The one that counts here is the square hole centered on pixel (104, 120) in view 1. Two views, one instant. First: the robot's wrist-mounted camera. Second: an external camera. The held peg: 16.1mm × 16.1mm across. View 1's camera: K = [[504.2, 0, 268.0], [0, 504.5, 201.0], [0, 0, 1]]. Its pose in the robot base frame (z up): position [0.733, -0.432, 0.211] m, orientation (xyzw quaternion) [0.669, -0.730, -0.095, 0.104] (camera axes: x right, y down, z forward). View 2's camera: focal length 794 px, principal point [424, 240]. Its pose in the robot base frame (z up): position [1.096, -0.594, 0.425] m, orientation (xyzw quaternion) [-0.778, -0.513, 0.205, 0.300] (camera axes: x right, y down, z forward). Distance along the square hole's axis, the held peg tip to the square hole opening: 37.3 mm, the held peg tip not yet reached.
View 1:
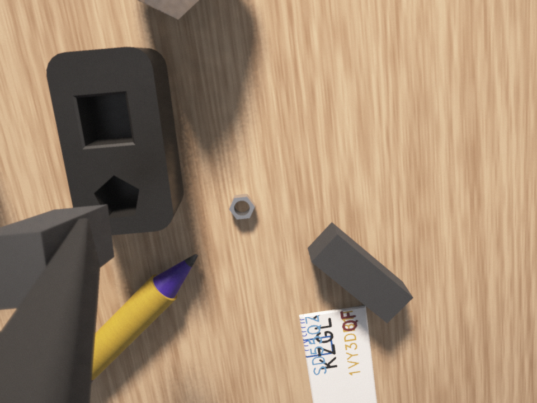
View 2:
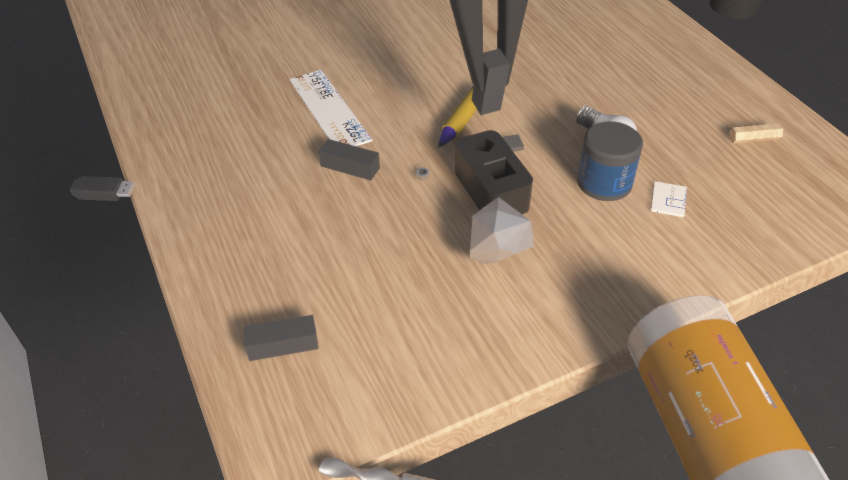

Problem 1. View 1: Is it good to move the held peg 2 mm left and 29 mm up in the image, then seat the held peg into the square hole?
Not yet. Swing the held peg's rear end 9 degrees down in the image, pivoting on its tip. Then make that move, and slide it straight in.
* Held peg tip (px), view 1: [84, 233]
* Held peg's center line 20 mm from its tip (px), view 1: [56, 247]
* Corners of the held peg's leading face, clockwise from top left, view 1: [54, 209], [107, 204], [114, 256], [61, 261]
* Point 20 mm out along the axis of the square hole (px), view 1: [86, 128]
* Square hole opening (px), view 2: [500, 168]
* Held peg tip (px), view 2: [485, 105]
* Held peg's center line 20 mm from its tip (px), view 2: [489, 85]
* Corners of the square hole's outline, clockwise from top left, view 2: [484, 164], [505, 158], [516, 172], [495, 178]
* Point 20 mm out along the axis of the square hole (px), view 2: [502, 147]
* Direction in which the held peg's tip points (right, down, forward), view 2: [-0.06, 0.57, 0.82]
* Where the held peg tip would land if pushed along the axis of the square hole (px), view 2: [483, 144]
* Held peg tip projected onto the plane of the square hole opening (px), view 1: [117, 199]
